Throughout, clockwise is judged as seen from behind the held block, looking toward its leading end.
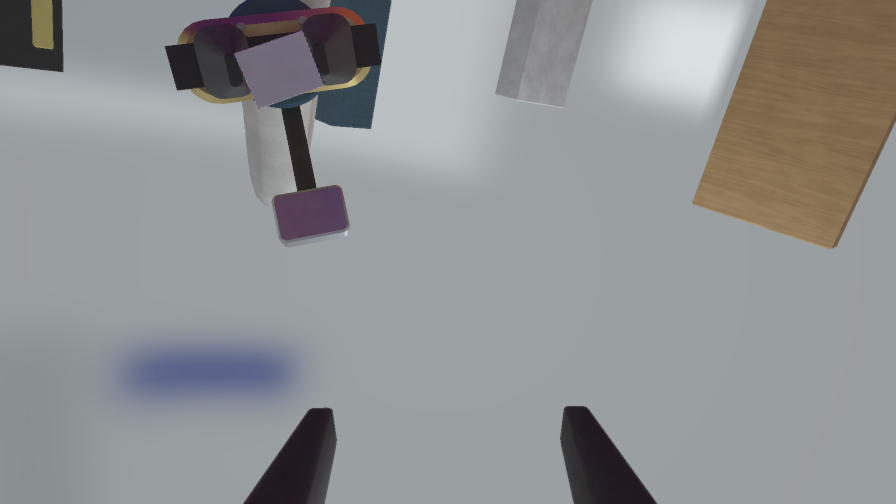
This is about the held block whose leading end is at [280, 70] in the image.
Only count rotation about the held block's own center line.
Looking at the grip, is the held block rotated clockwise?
yes
